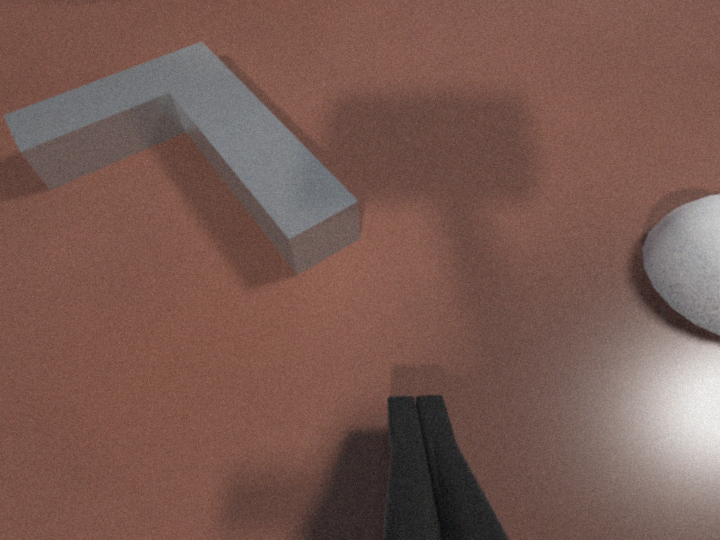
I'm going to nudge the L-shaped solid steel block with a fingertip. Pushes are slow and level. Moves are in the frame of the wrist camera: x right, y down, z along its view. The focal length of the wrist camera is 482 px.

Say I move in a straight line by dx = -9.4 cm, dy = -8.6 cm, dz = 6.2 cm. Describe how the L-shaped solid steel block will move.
It slides, and turns clockwise by about 10° (seen from above).
